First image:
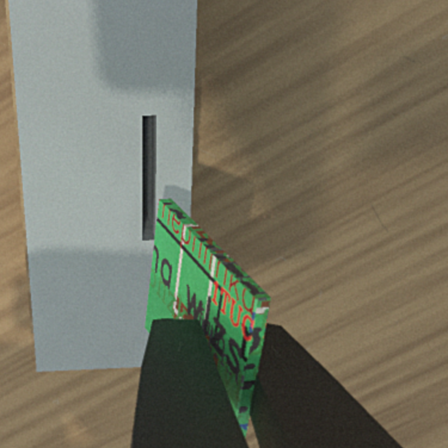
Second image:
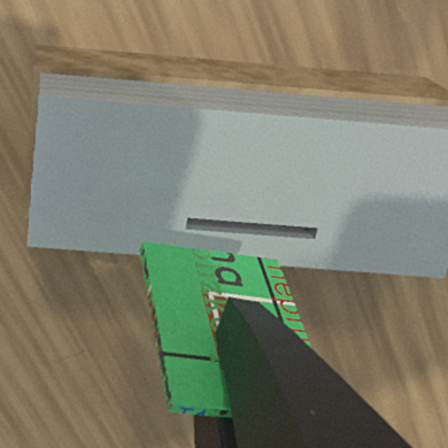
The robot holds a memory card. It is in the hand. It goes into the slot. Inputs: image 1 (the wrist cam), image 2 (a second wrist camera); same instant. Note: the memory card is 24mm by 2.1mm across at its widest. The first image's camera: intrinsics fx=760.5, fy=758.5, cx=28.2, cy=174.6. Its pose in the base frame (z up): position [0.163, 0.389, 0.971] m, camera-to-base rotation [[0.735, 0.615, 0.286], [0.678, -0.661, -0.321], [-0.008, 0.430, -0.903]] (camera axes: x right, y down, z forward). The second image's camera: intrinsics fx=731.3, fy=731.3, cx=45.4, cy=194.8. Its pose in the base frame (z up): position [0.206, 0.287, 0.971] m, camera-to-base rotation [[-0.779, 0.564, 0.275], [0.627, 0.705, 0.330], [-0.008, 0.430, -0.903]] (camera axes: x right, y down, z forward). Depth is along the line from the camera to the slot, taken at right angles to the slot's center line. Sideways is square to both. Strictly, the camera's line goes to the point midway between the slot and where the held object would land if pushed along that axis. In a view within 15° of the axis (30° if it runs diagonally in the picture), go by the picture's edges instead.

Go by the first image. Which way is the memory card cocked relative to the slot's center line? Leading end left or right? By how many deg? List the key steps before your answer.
Leading end at [157, 264]
30 mm back along its center line: [242, 370]
If it were straight, that would be at [190, 386]
The difference has a component of 54.9 px right
At about 7.73 px/mm, that's 54.9 / 7.73 = 7.1 mm
Its tail end leans asin(7.1 / 30) = 14° that way, so its leading end points left
Answer: 14 degrees left
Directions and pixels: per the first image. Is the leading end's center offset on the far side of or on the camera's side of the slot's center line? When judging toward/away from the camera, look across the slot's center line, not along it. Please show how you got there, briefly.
The first image: leading end at [157, 264], slot at [149, 180]
The second image: leading end at [208, 254], slot at [251, 228]
Let g be the gap along the axis, d the offset away from the first image's camera, and s the offset to the right in the first image
s ≈ -2.6 mm
In the first image it looks 13.8 mm out along the axis: 0.46 g + 0.89 d + 0.02 s = 13.8
In the second image it looks 0.8 mm out along the axis: 0.52 g - 0.3 d + 0.8 s = 0.8
Solving: g = 11.2 mm, d = 9.8 mm
Answer: far side
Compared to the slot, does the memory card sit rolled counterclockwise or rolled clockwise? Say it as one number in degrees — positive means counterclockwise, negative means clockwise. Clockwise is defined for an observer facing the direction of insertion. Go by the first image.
-7
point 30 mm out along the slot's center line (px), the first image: [178, 274]
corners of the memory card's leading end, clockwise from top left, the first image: [158, 198], [170, 198], [155, 325], [144, 326]
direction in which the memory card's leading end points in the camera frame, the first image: [-0.22, -0.36, 0.91]
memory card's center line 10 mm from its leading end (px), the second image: [221, 297]
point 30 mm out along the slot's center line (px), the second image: [301, 324]
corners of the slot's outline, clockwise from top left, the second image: [187, 217], [318, 227], [315, 239], [185, 229]
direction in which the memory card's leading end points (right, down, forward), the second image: [-0.02, -0.63, 0.78]
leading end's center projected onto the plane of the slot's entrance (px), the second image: [197, 223]
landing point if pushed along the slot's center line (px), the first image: [148, 231]
